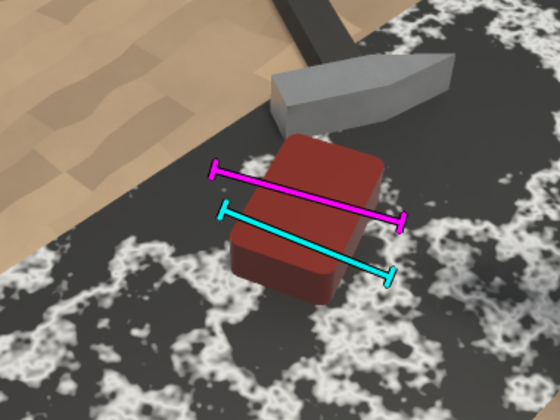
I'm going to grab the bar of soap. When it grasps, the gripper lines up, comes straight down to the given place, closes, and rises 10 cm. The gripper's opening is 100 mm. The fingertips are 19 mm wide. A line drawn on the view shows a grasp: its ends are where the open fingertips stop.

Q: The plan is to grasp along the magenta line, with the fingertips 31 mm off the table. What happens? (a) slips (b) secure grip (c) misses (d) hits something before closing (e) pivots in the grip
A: c
